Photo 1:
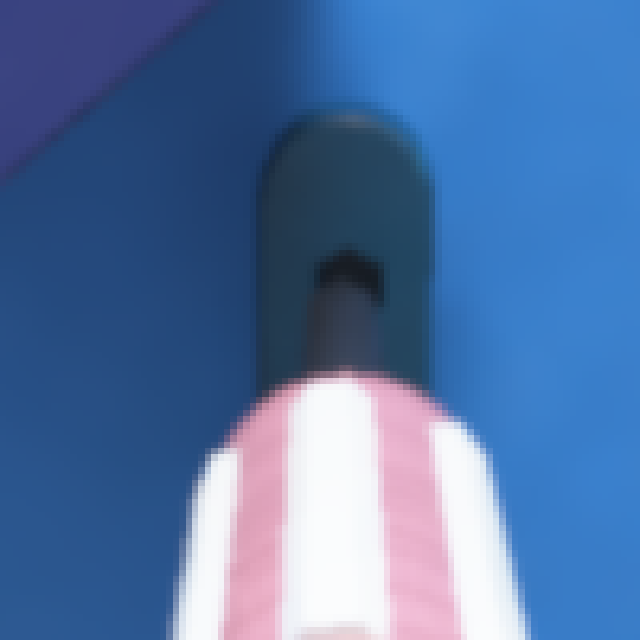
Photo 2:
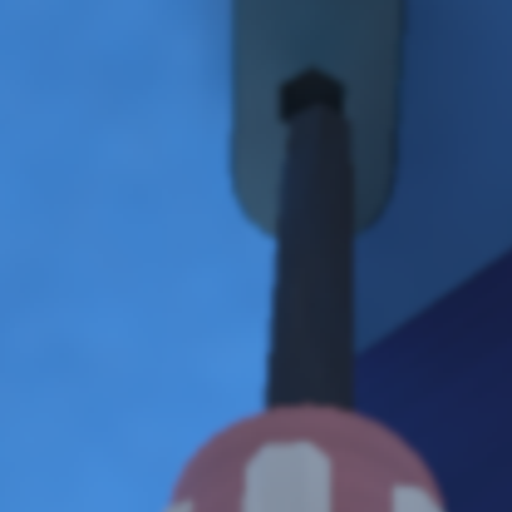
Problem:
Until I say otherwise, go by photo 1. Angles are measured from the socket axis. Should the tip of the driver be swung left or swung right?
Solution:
It should be swung right.
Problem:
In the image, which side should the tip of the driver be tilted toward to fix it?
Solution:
Right
